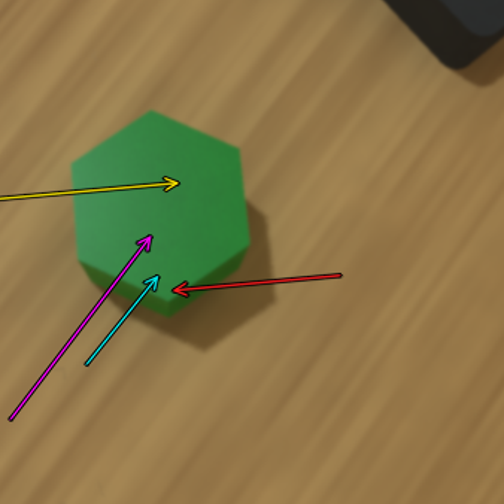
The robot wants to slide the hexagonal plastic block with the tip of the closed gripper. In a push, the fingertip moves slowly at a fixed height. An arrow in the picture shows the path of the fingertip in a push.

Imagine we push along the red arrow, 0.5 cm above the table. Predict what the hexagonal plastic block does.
It slides, and turns clockwise by about 25° (seen from above).
